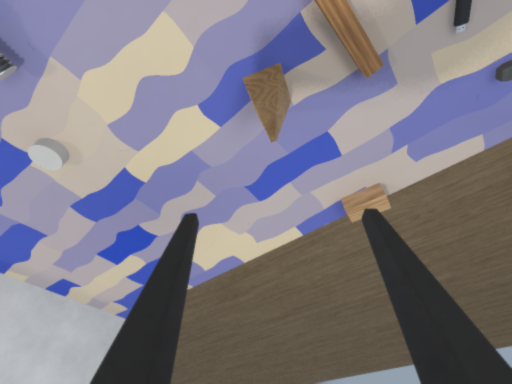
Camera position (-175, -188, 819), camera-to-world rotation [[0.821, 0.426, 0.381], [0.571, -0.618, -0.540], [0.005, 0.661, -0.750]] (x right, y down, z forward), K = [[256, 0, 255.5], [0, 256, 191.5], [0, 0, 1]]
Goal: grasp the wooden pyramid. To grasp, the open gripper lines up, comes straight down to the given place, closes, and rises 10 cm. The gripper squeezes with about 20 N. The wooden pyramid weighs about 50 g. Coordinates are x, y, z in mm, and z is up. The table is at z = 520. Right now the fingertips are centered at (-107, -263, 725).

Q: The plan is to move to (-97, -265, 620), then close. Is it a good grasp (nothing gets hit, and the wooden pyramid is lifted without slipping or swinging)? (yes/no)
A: yes

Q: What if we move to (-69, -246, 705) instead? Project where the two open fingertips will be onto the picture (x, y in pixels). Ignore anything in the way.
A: (271, 202) and (415, 198)

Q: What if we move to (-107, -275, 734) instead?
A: (184, 242) and (349, 238)

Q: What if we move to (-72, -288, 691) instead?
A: (233, 221) and (352, 218)

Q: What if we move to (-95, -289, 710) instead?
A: (200, 231) and (335, 227)
